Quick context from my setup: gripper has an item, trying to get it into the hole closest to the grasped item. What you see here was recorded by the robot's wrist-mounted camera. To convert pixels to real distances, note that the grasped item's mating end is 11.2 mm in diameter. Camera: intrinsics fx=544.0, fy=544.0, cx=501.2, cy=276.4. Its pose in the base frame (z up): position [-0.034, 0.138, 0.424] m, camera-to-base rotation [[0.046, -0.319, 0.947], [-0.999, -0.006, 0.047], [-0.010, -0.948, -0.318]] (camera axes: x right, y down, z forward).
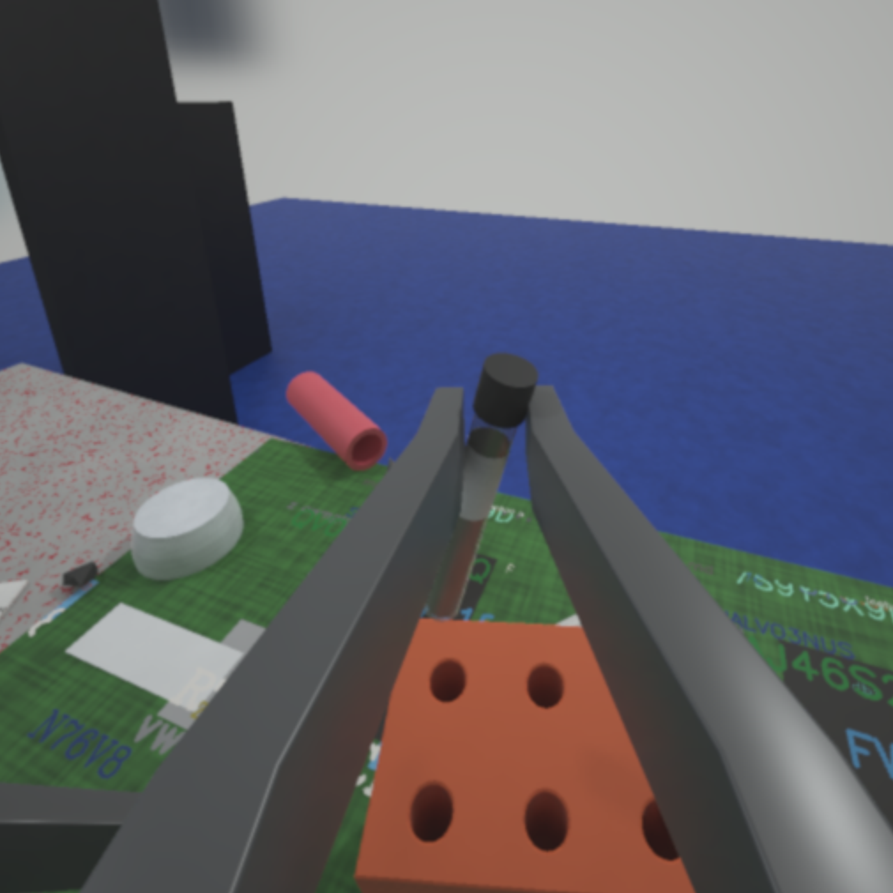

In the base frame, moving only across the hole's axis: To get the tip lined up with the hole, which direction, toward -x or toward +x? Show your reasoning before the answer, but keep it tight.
Move to the right ≈ -1.1 mm, along [0.28, -0.96, 0.06]
Move further from the camera ≈ -0.8 mm, along [0.94, 0.28, 0.20]
x: -1.1 × 0.28 + -0.8 × 0.94 = -1.1 mm
So: -x

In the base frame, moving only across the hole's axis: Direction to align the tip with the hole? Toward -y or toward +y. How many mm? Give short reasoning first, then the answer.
Move to the right ≈ -1.1 mm, along [0.28, -0.96, 0.06]
Move further from the camera ≈ -0.8 mm, along [0.94, 0.28, 0.20]
y: -1.1 × -0.96 + -0.8 × 0.28 = 0.8 mm
So: +y, 0.8 mm

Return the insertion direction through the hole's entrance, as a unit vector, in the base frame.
[0.21, 0.00, -0.98]

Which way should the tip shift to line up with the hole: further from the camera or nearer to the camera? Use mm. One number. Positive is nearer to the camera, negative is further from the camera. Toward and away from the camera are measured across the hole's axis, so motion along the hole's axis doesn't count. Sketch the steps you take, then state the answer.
Tip at (440, 605), hole at (447, 680)
Gap along the axis ≈ 43.8 mm
Pushed straight in, it lands at (450, 676)
Its miss has a component of 2.7 px further from the camera
Scale that way ≈ 3.28 px/mm
Offset = 2.7 / 3.28 = 0.8 mm
So: 0.8

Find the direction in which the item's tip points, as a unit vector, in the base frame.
[0.09, 0.25, -0.96]

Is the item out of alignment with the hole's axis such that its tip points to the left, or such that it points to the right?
left

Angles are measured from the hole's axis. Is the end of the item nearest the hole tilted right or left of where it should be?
left
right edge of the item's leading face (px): (456, 603)
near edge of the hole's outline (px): (450, 701)
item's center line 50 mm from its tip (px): (476, 484)
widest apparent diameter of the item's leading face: 34 px
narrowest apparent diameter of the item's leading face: 32 px
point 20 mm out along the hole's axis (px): (443, 650)
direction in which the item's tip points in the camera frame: [-0.24, 0.88, 0.41]
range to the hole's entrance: 23.1 cm
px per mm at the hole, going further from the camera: 3.3
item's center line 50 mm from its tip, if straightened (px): (425, 496)
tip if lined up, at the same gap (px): (437, 609)
